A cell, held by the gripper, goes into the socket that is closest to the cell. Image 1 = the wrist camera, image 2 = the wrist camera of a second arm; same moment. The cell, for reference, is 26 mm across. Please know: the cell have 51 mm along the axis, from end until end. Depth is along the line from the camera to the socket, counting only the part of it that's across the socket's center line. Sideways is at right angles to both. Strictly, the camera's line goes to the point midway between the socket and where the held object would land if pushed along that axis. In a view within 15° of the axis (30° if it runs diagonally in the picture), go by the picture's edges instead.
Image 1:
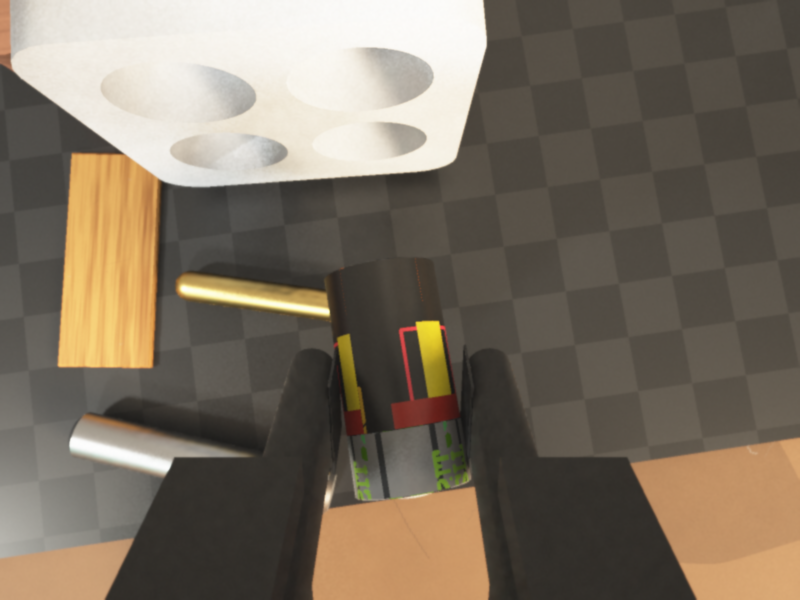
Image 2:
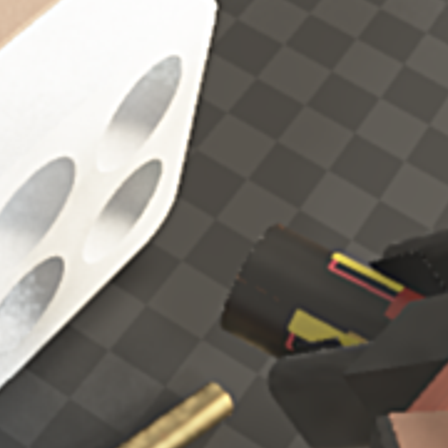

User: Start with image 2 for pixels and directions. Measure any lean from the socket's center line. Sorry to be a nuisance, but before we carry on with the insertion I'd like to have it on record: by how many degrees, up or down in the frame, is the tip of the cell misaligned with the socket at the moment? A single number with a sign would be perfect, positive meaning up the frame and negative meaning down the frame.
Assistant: -7°
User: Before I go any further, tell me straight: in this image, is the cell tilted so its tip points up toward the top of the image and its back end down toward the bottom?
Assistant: No
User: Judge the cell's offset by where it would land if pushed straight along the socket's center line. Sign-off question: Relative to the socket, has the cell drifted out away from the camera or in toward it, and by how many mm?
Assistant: In toward the camera, 6.5 mm
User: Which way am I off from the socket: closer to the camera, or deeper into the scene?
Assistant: Closer to the camera.
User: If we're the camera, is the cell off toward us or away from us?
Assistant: toward us
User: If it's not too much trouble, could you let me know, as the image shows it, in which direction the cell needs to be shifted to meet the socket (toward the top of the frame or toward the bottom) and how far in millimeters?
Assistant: Toward the bottom of the frame, 4.2 mm
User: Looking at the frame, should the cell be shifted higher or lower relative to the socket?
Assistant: Lower
